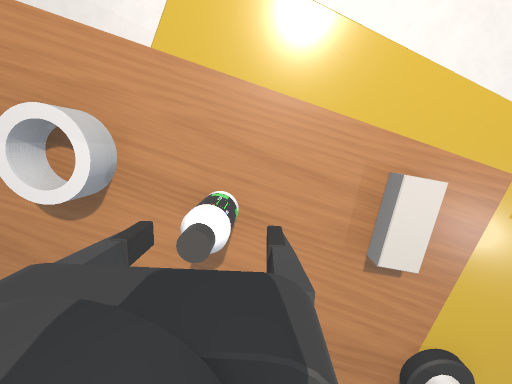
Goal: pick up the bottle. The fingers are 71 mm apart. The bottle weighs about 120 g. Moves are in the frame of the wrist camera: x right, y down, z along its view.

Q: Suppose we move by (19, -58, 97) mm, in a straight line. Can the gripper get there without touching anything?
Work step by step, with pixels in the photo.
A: Path of the gripper's tip: (209, 235) to (245, 161)
Height above the table: 158 mm to 51 mm
Nothing is in the way.
Answer: Yes

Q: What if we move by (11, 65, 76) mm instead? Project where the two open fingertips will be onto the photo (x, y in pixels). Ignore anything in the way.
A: (199, 288) and (274, 292)

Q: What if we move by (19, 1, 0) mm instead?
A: (183, 234) and (297, 239)

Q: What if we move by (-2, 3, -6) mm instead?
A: (146, 239) and (263, 244)

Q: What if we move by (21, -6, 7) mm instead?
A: (189, 222) and (297, 227)
